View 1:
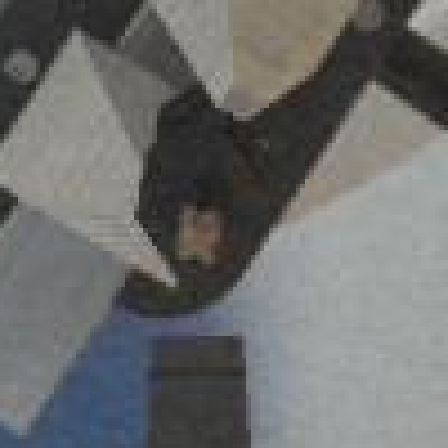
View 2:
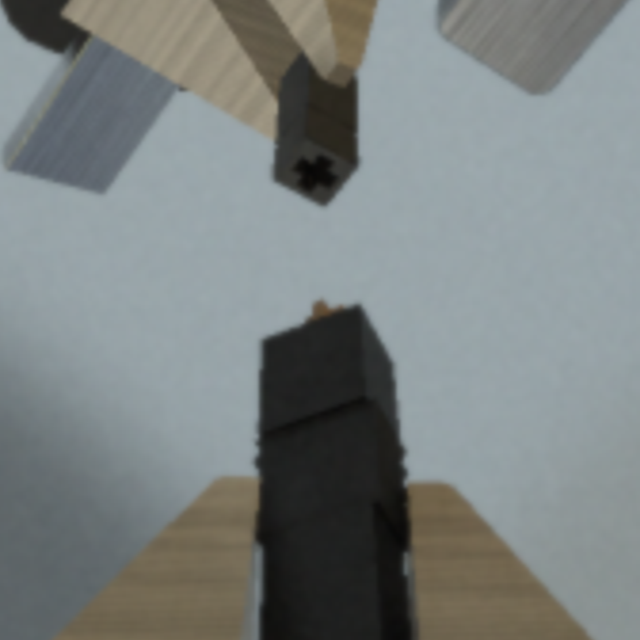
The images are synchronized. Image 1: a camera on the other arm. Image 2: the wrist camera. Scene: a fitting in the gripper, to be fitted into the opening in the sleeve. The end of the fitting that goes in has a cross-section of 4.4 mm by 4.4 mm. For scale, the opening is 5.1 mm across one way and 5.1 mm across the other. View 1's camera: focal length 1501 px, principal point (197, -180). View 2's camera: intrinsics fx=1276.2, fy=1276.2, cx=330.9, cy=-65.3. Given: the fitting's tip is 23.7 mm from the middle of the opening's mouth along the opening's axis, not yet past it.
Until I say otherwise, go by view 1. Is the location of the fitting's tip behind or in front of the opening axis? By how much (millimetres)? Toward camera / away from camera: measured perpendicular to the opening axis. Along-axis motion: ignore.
2 mm in front
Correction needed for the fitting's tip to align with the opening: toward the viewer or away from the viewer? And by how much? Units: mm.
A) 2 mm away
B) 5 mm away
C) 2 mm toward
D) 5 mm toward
A
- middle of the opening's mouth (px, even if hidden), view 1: (197, 377)
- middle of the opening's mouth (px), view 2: (315, 173)
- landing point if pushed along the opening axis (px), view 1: (198, 357)
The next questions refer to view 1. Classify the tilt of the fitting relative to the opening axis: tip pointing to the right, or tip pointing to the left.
left
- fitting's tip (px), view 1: (198, 245)
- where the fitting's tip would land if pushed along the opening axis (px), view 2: (328, 179)
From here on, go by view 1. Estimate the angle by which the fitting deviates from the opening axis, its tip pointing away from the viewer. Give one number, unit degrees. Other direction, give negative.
1
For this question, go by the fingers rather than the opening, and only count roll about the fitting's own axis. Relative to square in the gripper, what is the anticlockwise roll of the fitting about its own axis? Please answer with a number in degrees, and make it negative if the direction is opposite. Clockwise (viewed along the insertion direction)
25
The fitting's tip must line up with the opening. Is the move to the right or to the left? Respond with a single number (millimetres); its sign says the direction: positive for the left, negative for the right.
0
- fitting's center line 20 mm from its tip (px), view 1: (203, 171)
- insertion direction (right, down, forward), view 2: [0.01, -0.43, 0.90]
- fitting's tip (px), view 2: (326, 315)
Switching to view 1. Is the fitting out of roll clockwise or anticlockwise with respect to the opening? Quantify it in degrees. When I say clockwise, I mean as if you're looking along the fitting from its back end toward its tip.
33° clockwise
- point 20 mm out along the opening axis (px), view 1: (197, 277)
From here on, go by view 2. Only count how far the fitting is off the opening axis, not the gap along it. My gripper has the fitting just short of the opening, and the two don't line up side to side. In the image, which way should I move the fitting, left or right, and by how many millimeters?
Left, 2 mm
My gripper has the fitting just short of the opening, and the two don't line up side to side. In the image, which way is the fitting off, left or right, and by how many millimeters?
Right, 2 mm
